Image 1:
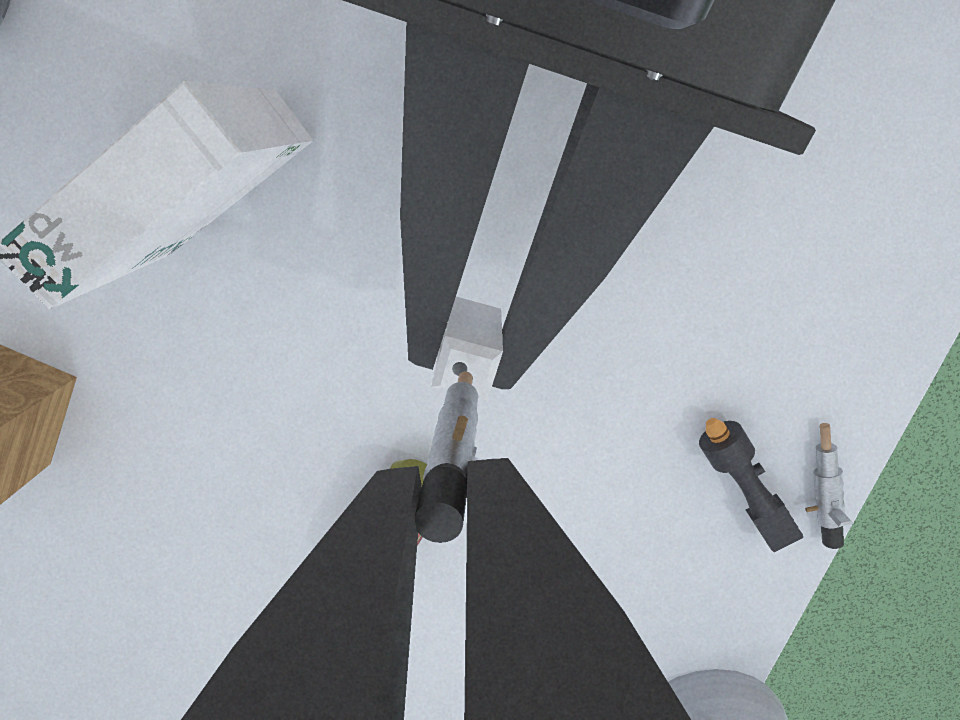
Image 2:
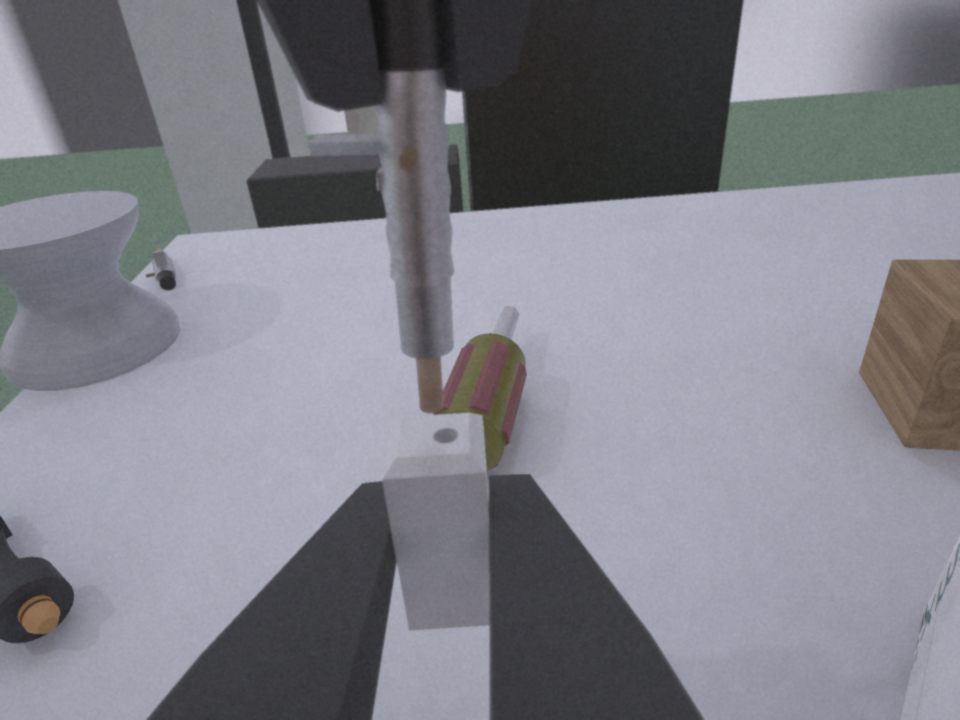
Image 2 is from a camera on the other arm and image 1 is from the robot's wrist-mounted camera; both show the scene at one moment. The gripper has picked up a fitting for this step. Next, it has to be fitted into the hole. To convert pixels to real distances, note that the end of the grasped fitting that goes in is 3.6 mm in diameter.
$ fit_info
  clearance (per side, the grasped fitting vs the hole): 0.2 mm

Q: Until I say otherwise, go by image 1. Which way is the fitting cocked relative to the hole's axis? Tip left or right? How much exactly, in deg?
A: Right, 2 degrees

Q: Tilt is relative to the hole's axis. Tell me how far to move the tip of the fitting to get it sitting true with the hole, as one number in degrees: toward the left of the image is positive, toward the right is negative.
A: 2°
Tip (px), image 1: (465, 377)
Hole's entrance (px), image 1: (459, 369)
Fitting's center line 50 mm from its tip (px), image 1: (442, 501)
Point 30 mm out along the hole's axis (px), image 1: (453, 428)
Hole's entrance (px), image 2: (445, 435)
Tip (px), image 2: (431, 407)
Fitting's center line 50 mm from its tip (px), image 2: (404, 23)
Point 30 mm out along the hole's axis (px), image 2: (425, 248)
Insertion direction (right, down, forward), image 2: [0.06, 0.87, 0.49]
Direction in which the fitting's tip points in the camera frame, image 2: [0.02, 0.88, 0.48]
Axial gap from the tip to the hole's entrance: 5.8 mm
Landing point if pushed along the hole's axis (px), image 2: (435, 439)
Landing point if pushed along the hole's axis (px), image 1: (466, 368)
